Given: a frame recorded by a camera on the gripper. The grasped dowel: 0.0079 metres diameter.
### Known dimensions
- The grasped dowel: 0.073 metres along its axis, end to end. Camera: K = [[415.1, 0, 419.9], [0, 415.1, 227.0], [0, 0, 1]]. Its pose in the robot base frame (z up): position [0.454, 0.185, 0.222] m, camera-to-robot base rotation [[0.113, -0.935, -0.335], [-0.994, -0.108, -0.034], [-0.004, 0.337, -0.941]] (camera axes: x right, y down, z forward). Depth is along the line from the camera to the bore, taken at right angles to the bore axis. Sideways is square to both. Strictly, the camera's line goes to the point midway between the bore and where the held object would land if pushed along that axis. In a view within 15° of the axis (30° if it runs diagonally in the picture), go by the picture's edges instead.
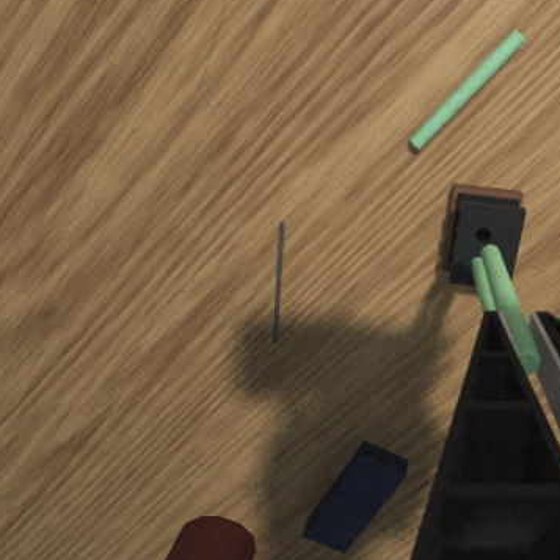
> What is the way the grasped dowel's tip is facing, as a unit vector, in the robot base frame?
[0.00, -0.03, -1.00]

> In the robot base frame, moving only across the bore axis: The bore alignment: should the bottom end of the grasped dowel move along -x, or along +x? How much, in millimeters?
-x, 4.7 mm

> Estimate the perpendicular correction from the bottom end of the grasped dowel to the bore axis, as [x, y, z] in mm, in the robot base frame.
[-4.7, -2.6, 0.0]

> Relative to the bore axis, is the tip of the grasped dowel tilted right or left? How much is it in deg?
Right, 1 degree

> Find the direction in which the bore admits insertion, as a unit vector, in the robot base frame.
[0.00, 0.00, -1.00]

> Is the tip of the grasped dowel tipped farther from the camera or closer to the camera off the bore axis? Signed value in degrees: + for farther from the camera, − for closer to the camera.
+1

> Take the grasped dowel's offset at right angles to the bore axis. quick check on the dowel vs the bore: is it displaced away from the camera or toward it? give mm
toward the camera, 5.4 mm

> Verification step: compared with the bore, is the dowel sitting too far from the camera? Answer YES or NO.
NO

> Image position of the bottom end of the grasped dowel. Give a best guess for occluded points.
[489, 252]

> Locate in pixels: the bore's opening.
[483, 235]

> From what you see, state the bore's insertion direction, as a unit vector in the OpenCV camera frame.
[0.00, -0.34, 0.94]

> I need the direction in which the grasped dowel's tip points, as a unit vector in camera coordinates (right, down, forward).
[0.03, -0.33, 0.94]

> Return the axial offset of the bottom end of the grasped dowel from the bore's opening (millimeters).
32.9 mm

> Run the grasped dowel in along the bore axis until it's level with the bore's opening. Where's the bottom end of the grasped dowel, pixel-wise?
[479, 226]
